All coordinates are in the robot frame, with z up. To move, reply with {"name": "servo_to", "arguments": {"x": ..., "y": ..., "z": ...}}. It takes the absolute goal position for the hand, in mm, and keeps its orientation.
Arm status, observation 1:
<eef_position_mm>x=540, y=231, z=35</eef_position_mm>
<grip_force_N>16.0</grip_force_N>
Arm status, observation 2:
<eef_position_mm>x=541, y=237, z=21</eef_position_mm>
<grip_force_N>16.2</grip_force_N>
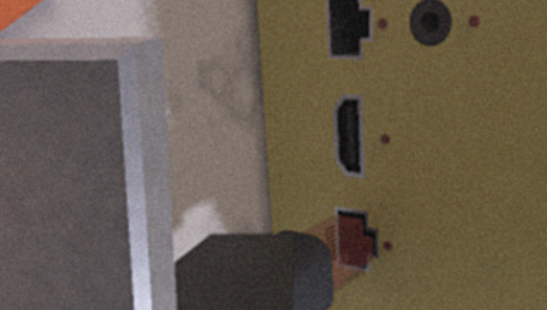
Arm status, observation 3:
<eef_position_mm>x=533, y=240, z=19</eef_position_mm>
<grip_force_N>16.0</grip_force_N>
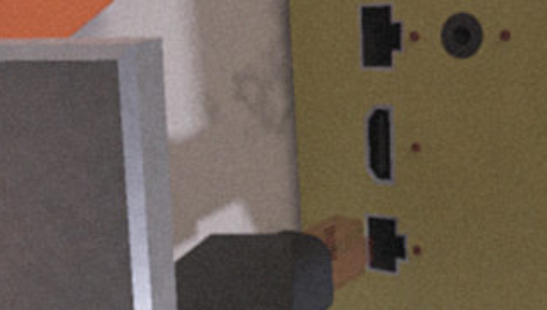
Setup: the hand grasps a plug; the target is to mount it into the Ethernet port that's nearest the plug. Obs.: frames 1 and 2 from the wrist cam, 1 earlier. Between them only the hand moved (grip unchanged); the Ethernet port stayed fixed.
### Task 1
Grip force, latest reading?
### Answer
16.0 N
